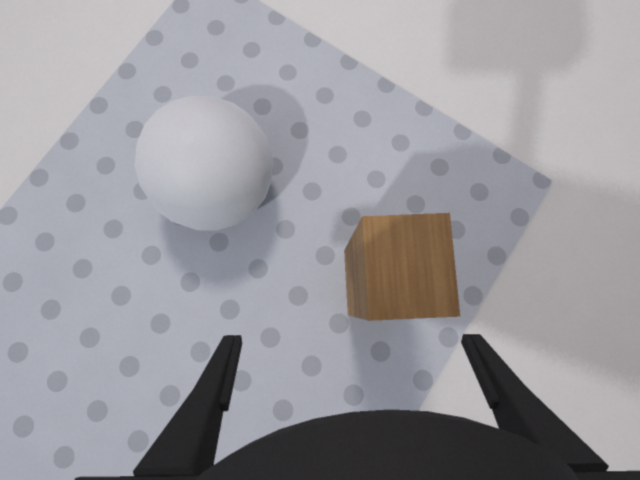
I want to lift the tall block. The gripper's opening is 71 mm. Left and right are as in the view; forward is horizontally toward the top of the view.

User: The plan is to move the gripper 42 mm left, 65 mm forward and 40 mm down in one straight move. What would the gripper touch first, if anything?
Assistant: The tall block
